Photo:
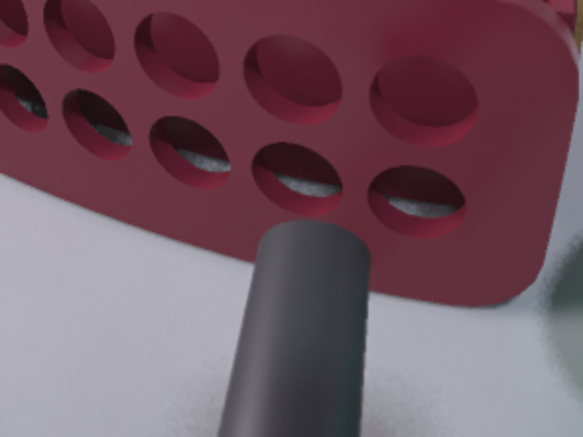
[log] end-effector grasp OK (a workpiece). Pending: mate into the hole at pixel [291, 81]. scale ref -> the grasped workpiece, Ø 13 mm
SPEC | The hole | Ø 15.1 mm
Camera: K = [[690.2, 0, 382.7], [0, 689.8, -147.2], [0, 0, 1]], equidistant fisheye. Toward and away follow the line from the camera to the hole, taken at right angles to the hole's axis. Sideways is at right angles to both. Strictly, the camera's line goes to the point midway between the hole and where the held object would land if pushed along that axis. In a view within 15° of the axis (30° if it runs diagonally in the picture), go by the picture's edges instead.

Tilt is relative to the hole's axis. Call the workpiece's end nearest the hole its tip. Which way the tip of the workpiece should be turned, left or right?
It should be turned to the right.
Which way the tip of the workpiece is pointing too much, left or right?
It points too much to the left.
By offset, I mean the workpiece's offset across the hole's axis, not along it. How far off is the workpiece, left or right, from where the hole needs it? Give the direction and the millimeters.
14 mm right
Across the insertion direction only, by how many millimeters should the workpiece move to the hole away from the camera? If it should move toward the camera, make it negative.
-3 mm
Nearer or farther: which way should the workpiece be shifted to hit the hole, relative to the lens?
Nearer
